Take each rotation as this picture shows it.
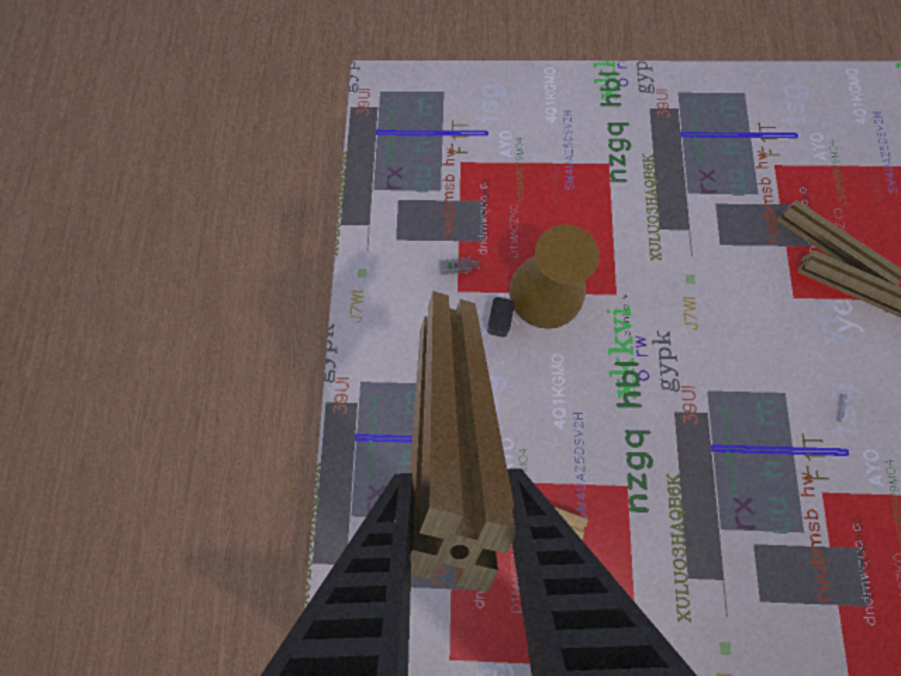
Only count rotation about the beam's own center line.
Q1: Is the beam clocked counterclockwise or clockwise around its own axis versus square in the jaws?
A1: Clockwise
